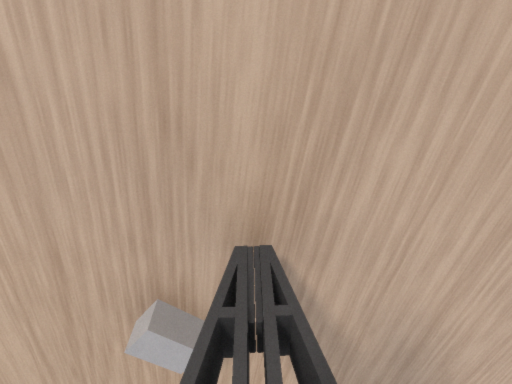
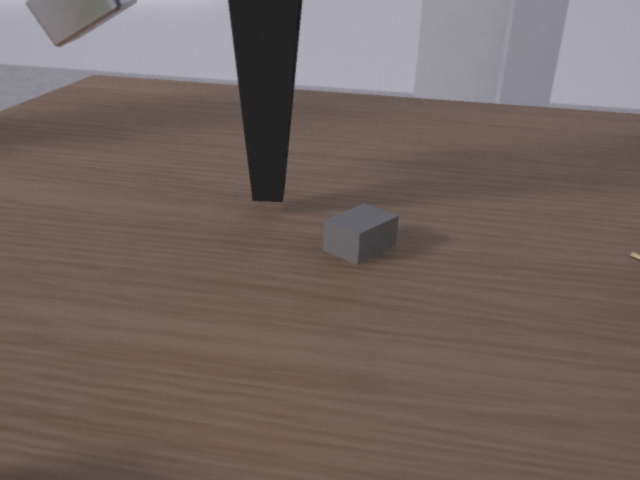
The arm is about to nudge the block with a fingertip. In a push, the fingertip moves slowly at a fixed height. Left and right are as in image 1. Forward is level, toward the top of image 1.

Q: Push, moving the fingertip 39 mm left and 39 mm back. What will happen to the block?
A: It slides, and turns counterclockwise by about 40° (seen from above).

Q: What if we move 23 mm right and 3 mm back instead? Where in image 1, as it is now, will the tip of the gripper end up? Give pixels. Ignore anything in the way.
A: (313, 265)

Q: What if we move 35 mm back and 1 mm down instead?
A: (254, 319)
